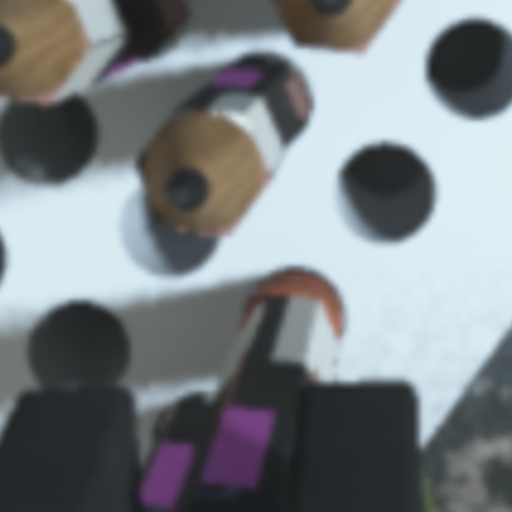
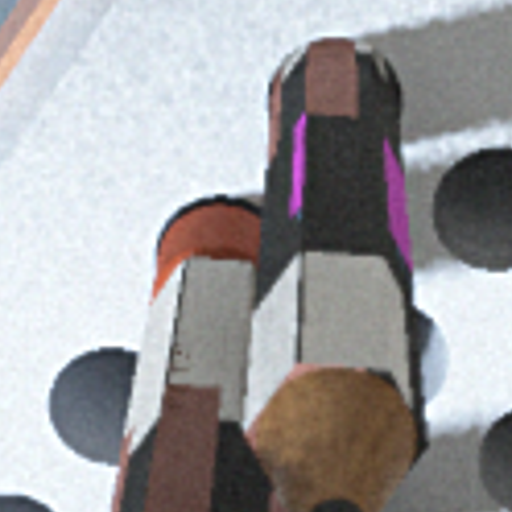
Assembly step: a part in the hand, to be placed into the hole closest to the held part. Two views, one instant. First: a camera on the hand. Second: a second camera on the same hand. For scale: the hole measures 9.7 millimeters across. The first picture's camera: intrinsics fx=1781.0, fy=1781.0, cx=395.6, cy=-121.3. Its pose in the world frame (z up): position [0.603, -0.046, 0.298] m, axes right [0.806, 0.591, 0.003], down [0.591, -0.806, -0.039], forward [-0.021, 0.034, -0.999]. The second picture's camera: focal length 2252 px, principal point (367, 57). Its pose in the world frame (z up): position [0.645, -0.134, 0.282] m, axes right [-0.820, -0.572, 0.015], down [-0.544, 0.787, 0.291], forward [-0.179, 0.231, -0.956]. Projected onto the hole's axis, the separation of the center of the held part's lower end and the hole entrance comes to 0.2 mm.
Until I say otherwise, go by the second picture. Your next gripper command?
It's lined up and straight, so push it straight in.

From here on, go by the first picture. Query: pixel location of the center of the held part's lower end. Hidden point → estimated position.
(294, 317)

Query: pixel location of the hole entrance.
(294, 317)

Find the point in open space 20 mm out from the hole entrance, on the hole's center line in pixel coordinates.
(281, 368)

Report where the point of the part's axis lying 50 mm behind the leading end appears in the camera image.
(252, 476)

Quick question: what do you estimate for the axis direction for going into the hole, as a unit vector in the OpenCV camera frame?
[0.00, 0.04, 1.00]

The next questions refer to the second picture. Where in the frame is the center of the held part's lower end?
(221, 258)

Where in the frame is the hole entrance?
(221, 257)

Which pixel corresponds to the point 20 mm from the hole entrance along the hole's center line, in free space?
(207, 375)

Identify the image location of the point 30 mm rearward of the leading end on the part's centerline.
(197, 448)

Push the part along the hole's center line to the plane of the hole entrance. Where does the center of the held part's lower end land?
(221, 257)

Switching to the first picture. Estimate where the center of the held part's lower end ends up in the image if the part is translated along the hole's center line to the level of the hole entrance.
(294, 317)

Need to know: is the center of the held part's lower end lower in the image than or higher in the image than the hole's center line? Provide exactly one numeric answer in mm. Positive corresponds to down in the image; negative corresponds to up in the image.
0.0

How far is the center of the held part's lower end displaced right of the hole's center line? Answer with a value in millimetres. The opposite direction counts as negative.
0.0
